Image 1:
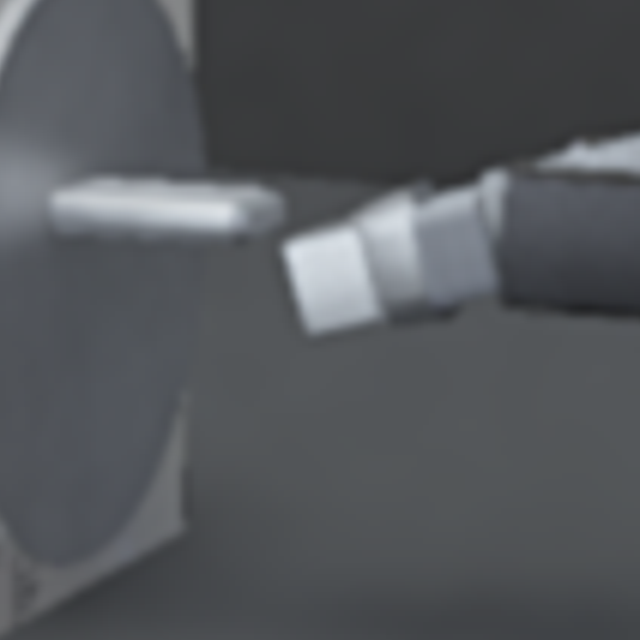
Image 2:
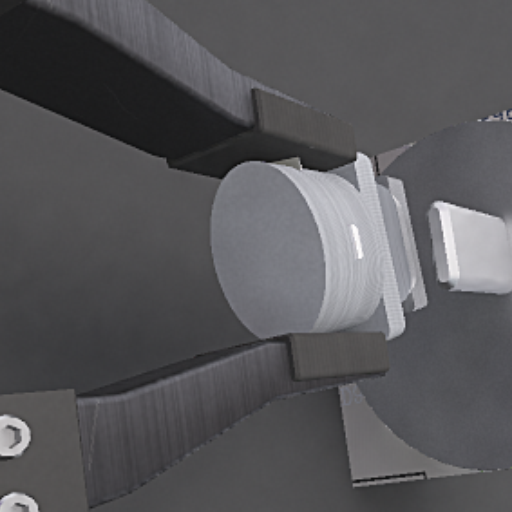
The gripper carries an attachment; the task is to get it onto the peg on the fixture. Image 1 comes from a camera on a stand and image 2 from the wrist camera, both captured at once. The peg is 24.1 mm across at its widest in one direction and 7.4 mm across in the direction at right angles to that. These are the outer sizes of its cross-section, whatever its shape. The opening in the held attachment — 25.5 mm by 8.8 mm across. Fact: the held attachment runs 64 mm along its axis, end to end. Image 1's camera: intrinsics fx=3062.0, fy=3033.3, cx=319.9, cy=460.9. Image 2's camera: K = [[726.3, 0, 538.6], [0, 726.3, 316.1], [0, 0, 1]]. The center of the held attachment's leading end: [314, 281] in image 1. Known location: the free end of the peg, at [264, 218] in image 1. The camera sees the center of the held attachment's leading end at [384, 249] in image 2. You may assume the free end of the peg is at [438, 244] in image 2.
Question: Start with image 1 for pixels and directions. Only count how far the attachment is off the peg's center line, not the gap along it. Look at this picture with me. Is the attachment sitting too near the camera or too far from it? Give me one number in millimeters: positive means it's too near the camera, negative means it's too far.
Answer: -1.3 mm
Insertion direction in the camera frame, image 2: [0.41, 0.01, 0.91]
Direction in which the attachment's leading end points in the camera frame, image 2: [0.10, -0.11, 0.99]
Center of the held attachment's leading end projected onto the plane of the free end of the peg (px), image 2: [406, 252]
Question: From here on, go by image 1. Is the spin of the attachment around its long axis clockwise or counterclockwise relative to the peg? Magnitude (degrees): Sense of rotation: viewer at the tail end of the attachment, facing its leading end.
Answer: 1 degree clockwise
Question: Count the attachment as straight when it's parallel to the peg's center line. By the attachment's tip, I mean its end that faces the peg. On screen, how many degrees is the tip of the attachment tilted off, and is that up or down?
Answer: 18°, down
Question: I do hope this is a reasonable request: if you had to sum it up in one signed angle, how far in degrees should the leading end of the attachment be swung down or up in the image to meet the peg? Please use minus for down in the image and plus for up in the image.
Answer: +18°
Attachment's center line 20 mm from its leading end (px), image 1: [426, 253]
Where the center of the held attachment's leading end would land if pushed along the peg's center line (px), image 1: [262, 278]
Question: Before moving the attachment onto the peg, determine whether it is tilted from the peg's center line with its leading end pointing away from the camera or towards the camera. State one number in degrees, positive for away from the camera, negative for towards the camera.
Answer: -7
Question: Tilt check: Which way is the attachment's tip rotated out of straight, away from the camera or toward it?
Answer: The tip is rotated 7° toward the camera.
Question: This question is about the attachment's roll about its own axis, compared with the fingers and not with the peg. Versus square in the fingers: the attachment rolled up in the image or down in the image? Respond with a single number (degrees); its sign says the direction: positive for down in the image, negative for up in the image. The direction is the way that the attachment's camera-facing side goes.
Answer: 0
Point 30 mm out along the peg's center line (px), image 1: [431, 229]
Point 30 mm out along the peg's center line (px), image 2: [367, 231]
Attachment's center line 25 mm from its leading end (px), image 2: [350, 250]
